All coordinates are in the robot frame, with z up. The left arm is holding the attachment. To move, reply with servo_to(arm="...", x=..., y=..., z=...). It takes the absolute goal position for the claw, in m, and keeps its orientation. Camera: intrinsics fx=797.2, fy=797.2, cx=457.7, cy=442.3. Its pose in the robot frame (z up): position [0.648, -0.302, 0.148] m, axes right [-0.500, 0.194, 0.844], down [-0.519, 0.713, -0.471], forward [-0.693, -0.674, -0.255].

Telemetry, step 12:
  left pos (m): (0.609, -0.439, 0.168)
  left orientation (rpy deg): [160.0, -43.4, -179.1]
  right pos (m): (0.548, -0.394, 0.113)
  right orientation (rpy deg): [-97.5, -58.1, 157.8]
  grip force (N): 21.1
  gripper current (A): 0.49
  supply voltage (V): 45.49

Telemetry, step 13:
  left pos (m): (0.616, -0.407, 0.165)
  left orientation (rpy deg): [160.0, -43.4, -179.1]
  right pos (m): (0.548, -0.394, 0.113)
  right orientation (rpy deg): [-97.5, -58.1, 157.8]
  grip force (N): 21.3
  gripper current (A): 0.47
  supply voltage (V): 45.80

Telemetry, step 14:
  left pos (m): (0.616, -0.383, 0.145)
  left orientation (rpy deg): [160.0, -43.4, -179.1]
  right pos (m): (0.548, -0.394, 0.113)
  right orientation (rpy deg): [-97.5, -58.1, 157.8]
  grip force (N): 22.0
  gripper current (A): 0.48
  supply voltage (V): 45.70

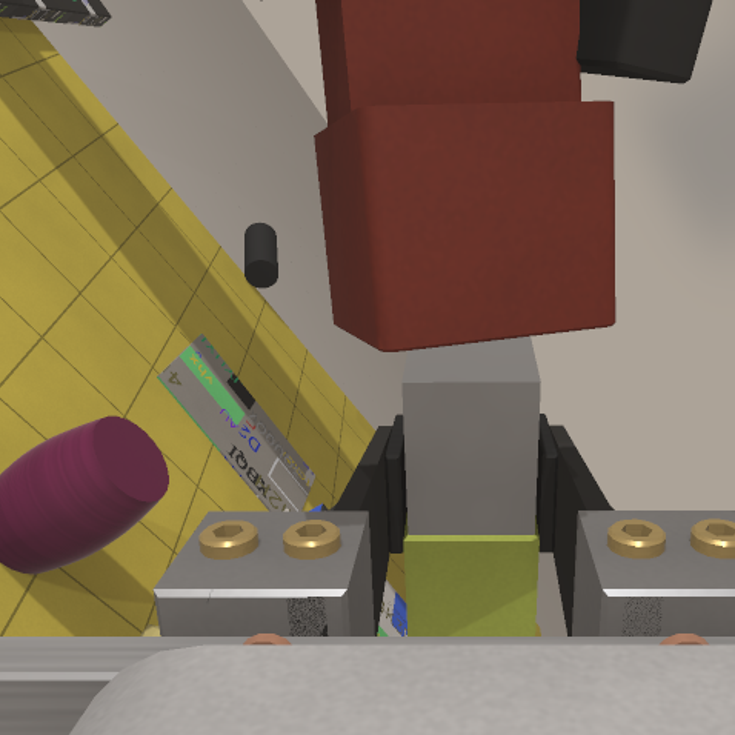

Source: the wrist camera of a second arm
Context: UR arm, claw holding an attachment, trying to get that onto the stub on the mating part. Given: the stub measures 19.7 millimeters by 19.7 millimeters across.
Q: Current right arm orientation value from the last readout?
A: [-97.5, -58.1, 157.8]
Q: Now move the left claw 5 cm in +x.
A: servo_to(arm="left", x=0.666, y=-0.383, z=0.145)
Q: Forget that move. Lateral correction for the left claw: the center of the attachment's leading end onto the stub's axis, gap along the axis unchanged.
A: servo_to(arm="left", x=0.603, y=-0.411, z=0.145)
